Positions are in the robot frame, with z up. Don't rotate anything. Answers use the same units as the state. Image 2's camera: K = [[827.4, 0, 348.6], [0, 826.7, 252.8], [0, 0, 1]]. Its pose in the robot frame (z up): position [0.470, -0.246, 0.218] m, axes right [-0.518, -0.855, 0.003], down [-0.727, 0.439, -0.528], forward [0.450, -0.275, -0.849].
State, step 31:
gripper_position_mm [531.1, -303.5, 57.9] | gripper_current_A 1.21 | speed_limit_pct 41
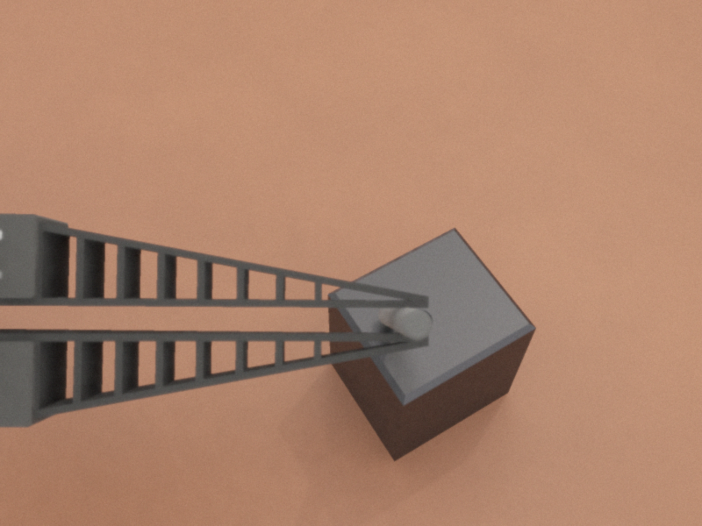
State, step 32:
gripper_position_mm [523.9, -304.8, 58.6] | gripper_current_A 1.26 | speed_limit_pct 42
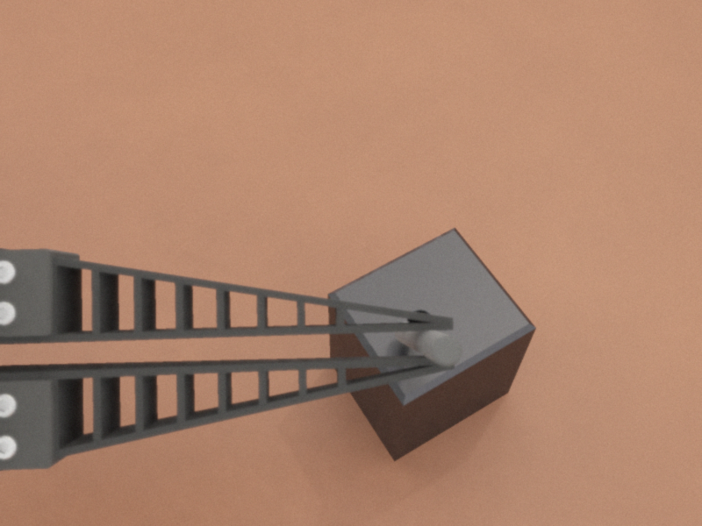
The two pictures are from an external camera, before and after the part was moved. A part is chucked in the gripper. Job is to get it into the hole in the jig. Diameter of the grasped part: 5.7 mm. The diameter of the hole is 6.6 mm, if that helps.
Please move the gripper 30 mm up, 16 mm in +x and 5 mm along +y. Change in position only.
[16.0, 5.0, 30.0]
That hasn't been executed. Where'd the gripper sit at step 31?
[531.1, -303.5, 57.9]
